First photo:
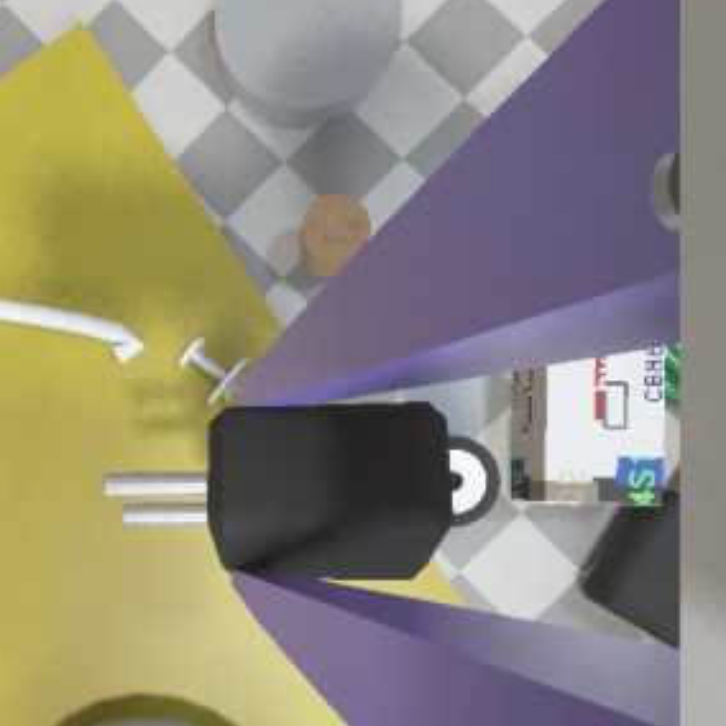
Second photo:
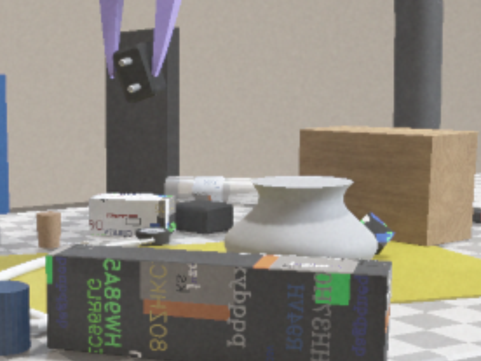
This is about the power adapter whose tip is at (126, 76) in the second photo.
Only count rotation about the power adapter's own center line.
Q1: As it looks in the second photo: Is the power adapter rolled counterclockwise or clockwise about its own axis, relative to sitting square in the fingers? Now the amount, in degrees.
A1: counterclockwise, 17.6 degrees

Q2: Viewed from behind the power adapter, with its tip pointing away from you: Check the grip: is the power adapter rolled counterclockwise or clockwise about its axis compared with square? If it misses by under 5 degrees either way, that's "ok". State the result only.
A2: clockwise

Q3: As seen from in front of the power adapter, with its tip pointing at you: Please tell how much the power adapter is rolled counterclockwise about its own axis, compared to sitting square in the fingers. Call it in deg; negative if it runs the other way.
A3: 17.6
